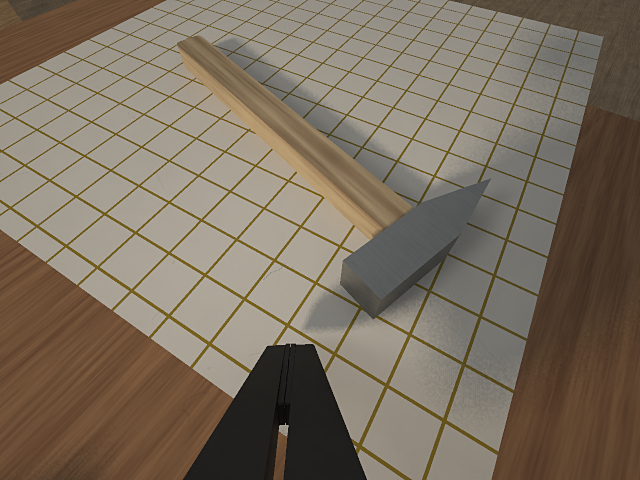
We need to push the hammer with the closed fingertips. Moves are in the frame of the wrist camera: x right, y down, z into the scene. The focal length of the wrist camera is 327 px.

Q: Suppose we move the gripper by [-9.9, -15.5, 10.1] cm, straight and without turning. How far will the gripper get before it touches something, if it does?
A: All the way

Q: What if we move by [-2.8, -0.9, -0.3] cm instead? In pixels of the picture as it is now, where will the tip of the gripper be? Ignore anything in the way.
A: [218, 332]
